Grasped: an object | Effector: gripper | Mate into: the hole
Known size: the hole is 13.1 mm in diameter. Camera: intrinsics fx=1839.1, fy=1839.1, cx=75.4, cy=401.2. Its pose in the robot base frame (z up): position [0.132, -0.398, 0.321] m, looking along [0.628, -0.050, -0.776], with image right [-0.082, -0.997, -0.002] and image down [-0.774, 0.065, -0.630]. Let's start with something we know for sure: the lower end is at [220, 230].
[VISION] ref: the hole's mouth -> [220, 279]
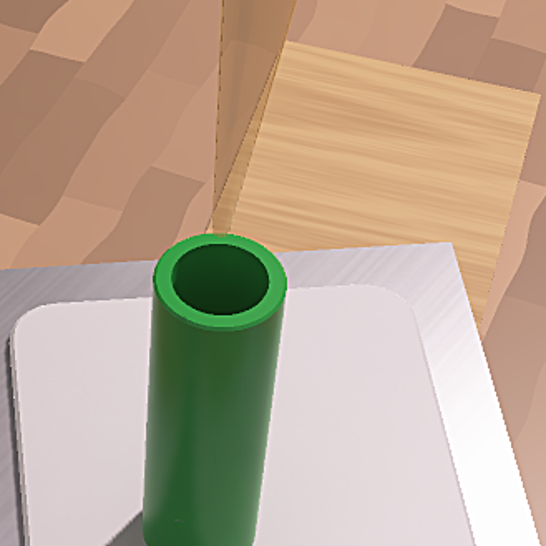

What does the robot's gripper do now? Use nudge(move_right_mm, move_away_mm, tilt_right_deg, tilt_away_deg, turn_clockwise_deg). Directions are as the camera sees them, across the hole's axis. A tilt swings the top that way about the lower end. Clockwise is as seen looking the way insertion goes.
nudge(0.5, 1.4, -3, 1, 0)

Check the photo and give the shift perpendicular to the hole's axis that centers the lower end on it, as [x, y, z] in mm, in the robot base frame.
[1.3, -0.7, 0.0]

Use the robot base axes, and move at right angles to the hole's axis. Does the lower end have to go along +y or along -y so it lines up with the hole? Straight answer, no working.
-y

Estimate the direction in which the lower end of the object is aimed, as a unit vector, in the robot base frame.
[0.03, 0.05, -1.00]
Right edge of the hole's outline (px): [269, 282]
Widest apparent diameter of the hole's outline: 98 px
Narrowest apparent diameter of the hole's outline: 71 px
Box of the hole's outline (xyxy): [171, 243, 269, 315]
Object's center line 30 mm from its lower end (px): [249, 53]
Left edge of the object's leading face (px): [212, 230]
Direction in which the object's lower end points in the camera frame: [-0.05, 0.61, 0.79]
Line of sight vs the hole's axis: 43.1°

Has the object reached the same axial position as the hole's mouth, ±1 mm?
No
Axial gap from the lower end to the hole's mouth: 10.6 mm
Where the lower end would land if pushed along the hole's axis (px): [215, 286]
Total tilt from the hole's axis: 3.3°
